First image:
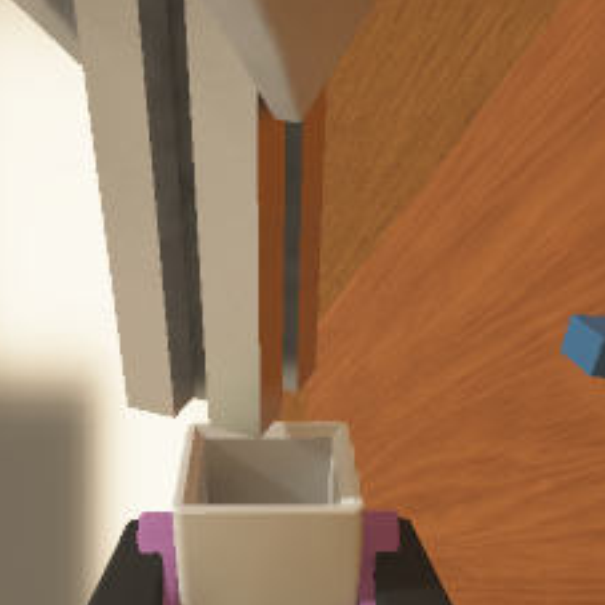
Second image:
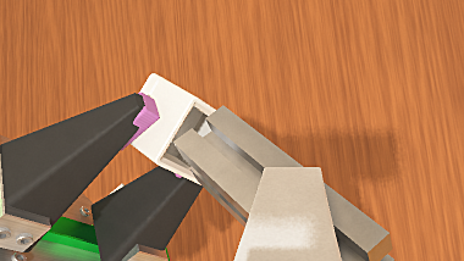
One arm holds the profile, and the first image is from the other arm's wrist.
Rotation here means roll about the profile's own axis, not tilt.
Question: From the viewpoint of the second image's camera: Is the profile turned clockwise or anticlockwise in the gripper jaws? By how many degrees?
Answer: anticlockwise, 17 degrees
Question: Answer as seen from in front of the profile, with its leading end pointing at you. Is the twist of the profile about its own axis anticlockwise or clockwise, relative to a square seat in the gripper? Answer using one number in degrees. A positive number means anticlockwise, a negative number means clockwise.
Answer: -17
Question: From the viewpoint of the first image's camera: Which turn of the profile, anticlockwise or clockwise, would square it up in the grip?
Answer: clockwise
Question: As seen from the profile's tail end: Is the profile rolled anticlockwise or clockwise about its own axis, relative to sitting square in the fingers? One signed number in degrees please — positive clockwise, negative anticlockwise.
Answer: -17
